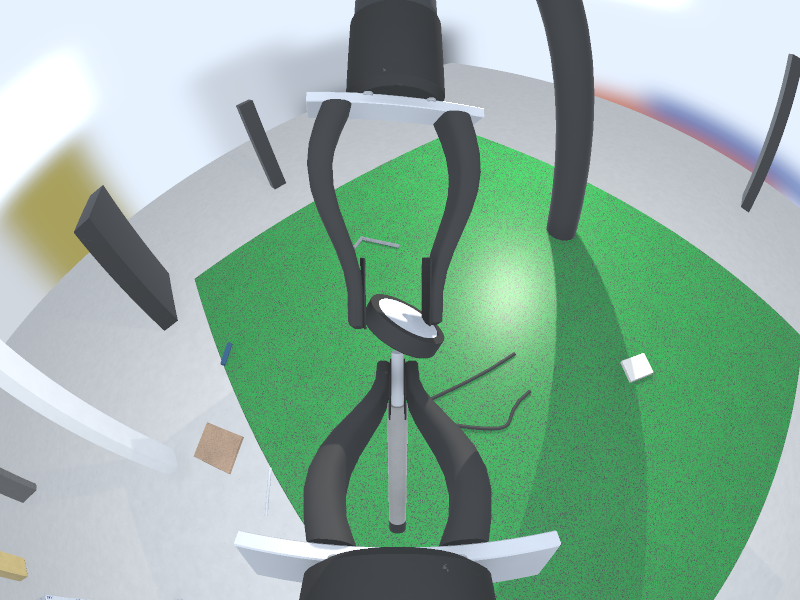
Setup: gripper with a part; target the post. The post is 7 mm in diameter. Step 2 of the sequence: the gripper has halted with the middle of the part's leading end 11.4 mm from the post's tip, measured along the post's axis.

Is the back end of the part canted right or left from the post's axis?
Right
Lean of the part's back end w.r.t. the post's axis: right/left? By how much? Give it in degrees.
Right, 29°
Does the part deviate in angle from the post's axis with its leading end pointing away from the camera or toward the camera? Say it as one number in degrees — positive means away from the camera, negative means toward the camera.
12
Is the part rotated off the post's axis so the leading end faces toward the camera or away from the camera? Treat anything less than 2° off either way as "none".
Away
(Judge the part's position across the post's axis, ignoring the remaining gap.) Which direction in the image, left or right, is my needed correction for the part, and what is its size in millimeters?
Left, 1 mm
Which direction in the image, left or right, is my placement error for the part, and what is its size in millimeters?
Right, 1 mm
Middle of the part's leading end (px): (399, 332)
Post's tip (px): (397, 352)
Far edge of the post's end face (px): (397, 350)
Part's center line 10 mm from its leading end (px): (408, 318)
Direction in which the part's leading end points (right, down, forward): [-0.48, 0.83, 0.29]
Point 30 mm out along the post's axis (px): (397, 298)
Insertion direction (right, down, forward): [0.00, 0.99, 0.14]
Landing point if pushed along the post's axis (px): (399, 352)
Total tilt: 31°
